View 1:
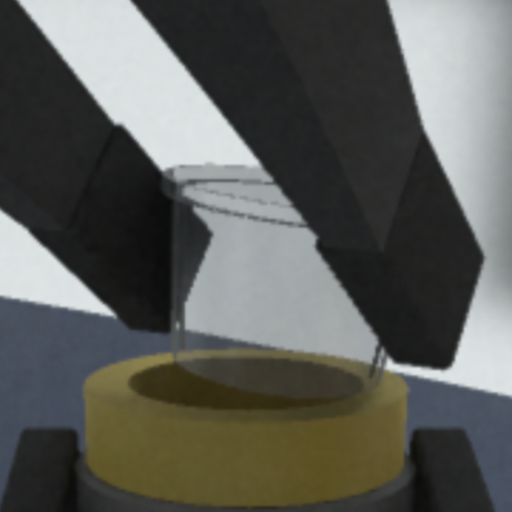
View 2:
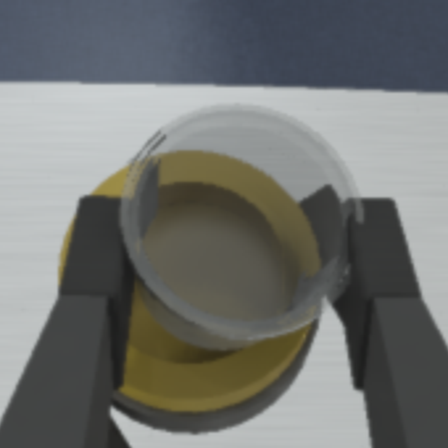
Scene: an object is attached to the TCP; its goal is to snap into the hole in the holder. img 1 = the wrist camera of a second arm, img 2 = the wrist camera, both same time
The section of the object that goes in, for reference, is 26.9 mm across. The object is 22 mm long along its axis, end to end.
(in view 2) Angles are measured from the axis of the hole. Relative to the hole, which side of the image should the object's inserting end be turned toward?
Right

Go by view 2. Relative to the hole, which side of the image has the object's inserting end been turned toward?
Left

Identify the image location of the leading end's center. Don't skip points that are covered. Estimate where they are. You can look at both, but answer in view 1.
(276, 362)

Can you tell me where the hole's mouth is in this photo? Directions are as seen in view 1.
(245, 380)

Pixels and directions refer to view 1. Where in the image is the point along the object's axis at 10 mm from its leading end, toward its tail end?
(287, 285)

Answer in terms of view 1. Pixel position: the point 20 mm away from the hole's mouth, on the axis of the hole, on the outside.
(246, 226)

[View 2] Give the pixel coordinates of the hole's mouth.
(189, 270)

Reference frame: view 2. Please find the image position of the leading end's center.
(219, 265)

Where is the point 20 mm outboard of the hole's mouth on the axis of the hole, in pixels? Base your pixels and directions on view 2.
(186, 224)

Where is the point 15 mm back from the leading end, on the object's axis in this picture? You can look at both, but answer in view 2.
(235, 233)

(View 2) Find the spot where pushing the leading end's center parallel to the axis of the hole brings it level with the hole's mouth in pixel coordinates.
(219, 271)

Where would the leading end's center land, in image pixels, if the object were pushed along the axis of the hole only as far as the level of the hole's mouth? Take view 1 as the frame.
(276, 385)
